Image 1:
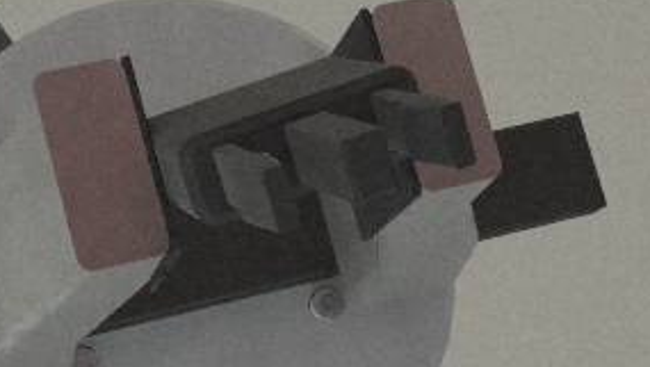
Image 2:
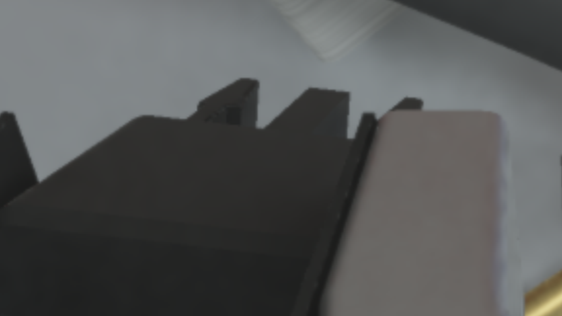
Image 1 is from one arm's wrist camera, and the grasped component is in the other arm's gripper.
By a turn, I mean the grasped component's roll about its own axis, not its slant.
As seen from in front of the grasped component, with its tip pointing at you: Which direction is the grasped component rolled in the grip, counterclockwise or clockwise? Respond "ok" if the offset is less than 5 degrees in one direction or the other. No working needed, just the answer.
counterclockwise

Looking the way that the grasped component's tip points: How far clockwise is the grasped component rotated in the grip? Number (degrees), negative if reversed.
7

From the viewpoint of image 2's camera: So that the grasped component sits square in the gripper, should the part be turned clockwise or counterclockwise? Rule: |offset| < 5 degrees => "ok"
counterclockwise

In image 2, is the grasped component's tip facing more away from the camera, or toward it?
away
